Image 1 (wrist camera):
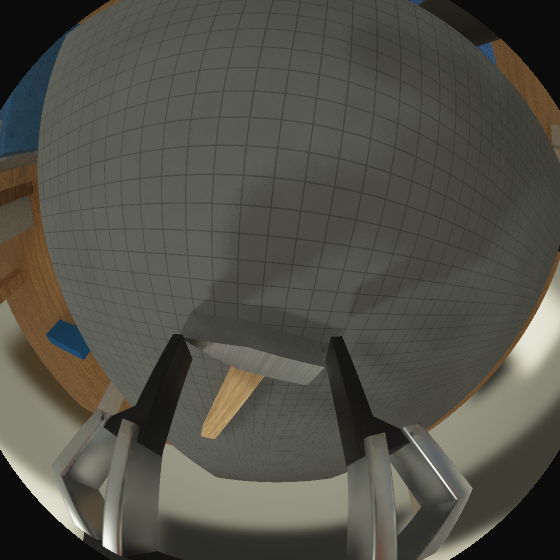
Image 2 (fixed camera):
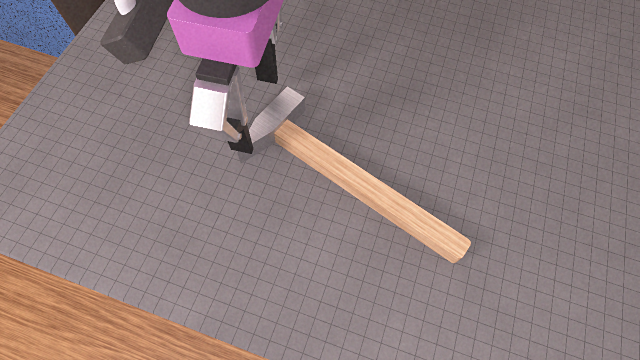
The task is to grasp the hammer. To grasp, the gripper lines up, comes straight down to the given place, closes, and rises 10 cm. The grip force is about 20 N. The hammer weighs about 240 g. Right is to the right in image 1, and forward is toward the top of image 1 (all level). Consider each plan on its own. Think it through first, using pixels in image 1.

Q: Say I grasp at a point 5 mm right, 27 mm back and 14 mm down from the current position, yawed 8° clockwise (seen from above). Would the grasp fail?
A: Open fingertips: [212, 355] and [322, 365]
Their height above the table: 9 mm
Way in: clear.
The fingers overlap it by 11 mm from their tips.
Width at the pads: 53 mm
Once gripped, the pads press on it about 15° from head-on.
Weight: about 240 g
Center of mass: [256, 363], 10 mm horizontally from the middle of where it's gripped
The pads can hold that.
Answer: No

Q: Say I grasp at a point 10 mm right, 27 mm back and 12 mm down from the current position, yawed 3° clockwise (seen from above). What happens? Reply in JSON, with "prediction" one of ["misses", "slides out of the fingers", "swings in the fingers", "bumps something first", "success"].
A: Open fingertips: [220, 361] and [332, 364]
Their height above the table: 11 mm
Way in: clear.
The fingers overlap it by 9 mm from their tips.
Width at the pads: 53 mm
Once gripped, the pads press on it about 20° from head-on.
Weight: about 240 g
Center of mass: [256, 363], 12 mm horizontally from the middle of where it's gripped
The pads can hold that.
Answer: {"prediction": "success"}

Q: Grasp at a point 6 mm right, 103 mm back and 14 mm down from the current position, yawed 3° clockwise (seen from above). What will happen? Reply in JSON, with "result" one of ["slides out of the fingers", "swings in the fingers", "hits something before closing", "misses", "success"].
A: Open fingertips: [234, 409] and [312, 411]
Their height above the table: 10 mm
Way in: a finger hits the hammer at [229, 417].
Answer: {"result": "hits something before closing"}

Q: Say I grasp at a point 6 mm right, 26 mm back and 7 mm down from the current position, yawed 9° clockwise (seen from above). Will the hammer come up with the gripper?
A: Open fingertips: [211, 362] and [326, 373]
Their height above the table: 17 mm
Way in: clear.
The fingers overlap it by 4 mm from their tips.
They meet a corner or a slope.
That's too steep for friction to hold.
Answer: No

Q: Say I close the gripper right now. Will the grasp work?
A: Open fingertips: [188, 347] and [327, 350]
Their height above the table: 24 mm
Way in: clear.
Between the pads: nothing. They close 3 mm short of it.
Answer: No
